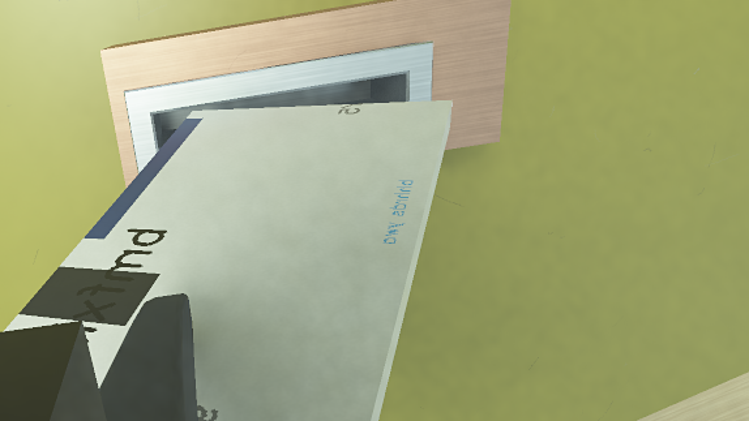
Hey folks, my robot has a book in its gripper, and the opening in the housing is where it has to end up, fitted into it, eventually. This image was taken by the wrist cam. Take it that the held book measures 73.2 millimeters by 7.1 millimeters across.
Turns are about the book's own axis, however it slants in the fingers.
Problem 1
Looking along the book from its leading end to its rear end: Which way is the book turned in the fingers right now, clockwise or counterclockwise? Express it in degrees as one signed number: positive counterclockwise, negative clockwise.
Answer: 3
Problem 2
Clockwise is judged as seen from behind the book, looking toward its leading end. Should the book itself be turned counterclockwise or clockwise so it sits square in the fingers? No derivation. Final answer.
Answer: counterclockwise
